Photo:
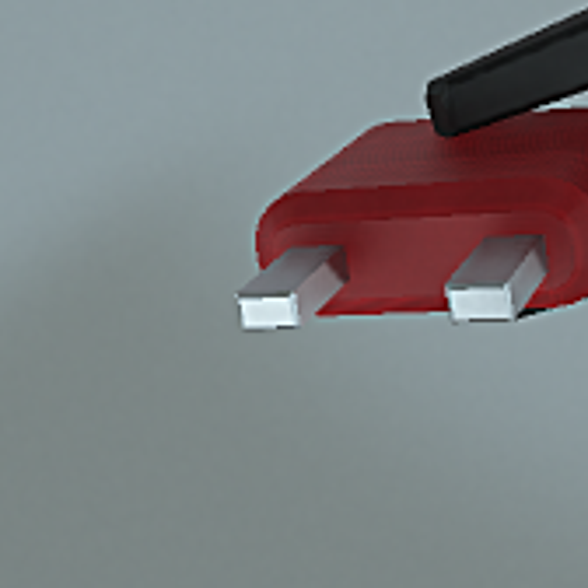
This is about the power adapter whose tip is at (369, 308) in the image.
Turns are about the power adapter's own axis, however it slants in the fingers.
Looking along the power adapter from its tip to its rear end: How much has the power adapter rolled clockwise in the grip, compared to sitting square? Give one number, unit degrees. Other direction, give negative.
9
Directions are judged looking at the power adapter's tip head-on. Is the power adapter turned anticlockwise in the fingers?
No
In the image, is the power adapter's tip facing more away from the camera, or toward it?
Toward
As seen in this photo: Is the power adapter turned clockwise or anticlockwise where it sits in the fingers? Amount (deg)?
9 deg clockwise
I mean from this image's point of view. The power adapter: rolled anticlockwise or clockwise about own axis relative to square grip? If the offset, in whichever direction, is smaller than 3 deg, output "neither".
Clockwise
